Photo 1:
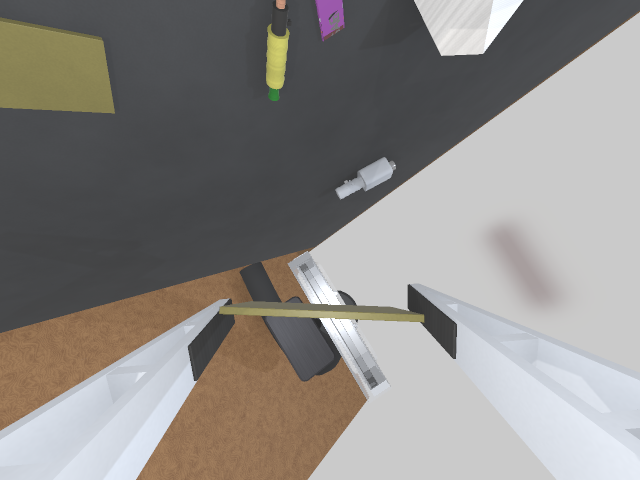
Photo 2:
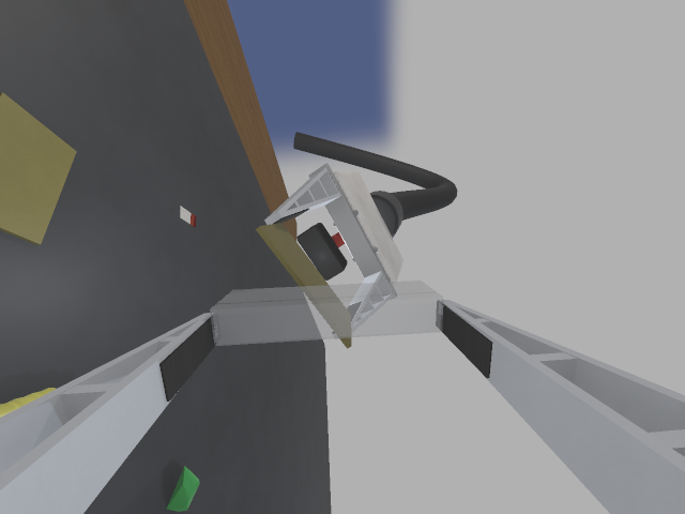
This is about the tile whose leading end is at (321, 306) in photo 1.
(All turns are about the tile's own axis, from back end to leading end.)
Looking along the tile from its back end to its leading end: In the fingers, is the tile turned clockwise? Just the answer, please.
yes
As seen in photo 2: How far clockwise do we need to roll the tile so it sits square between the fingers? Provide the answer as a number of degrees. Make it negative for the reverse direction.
7
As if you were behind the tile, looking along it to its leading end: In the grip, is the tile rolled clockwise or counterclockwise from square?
clockwise
